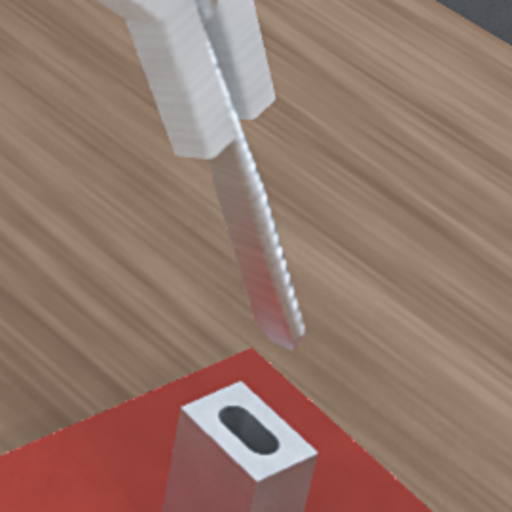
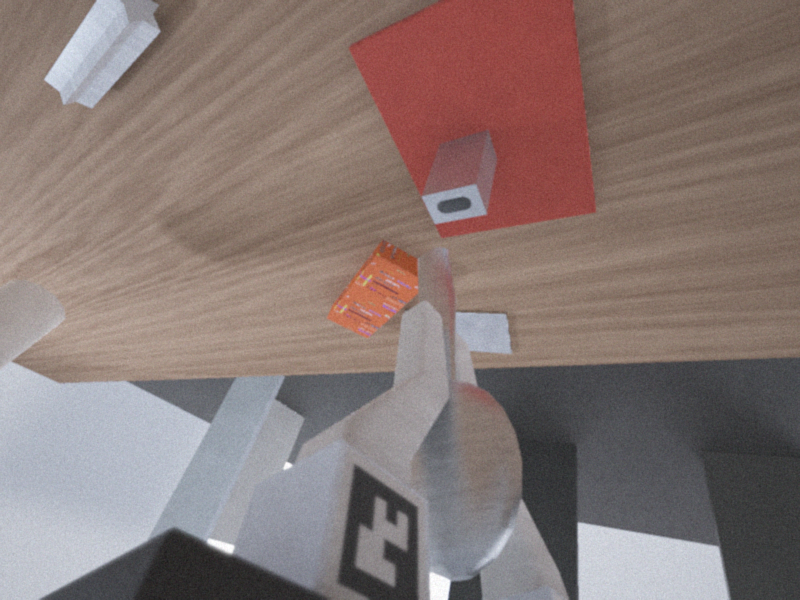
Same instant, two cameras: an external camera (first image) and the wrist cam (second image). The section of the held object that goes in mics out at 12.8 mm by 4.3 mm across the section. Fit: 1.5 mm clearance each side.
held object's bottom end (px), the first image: (284, 341)
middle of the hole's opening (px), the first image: (248, 429)
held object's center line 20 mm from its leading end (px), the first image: (260, 257)
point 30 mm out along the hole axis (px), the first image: (271, 320)
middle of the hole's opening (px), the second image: (454, 205)
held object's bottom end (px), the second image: (432, 252)
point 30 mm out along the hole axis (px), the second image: (441, 254)
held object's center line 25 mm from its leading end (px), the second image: (435, 285)
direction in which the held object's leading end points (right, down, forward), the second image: [0.03, -0.56, 0.83]
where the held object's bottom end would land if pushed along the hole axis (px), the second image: (445, 207)
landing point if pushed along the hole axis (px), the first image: (263, 441)

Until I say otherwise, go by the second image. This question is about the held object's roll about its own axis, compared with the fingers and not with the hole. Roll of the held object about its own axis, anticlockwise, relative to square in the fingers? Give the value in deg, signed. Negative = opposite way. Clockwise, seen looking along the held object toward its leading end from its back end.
-15.1

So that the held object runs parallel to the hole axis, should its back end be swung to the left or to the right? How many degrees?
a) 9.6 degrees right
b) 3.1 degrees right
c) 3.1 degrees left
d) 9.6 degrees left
d

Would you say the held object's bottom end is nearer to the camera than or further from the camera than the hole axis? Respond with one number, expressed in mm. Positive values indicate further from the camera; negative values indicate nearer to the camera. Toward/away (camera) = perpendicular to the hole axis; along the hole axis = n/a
2.5

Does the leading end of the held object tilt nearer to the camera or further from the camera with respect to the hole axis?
further

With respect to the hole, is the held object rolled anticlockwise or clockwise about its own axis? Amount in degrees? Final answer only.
1.5 degrees anticlockwise
